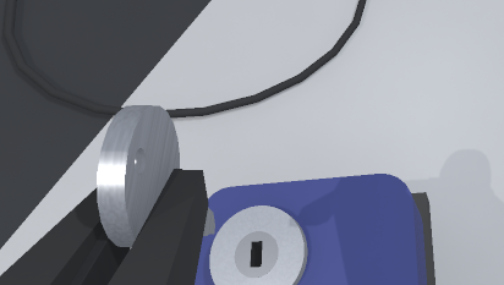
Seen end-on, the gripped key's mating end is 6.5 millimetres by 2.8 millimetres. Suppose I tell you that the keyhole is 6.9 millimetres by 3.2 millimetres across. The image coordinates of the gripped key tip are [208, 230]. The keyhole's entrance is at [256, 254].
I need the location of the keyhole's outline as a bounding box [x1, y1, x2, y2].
[250, 241, 262, 267]

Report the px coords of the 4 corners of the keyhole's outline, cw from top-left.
[251, 241], [262, 241], [261, 266], [250, 267]

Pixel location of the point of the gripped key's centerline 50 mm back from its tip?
[115, 151]

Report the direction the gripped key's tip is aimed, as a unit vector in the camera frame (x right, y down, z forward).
[-0.03, 0.40, 0.91]

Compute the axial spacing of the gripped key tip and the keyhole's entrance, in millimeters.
29.2 mm

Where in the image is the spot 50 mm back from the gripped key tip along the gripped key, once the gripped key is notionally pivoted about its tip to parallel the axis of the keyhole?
[48, 159]

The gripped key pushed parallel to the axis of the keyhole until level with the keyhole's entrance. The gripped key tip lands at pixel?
[256, 251]

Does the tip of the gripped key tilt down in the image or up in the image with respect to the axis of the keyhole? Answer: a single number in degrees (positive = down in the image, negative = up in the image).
5

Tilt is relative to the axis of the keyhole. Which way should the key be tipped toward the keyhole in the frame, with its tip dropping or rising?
rising

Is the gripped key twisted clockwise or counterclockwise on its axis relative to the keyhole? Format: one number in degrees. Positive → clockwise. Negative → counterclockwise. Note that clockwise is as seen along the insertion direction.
2

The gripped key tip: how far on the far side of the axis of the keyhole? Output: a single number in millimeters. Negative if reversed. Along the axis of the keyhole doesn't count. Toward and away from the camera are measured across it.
0.3

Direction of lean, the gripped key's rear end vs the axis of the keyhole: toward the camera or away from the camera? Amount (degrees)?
toward, 10 degrees

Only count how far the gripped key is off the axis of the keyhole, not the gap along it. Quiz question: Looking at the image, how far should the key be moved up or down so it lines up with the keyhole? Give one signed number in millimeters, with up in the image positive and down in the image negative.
-0.8 mm

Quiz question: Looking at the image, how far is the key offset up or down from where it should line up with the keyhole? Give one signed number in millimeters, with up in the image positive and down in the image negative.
+0.8 mm
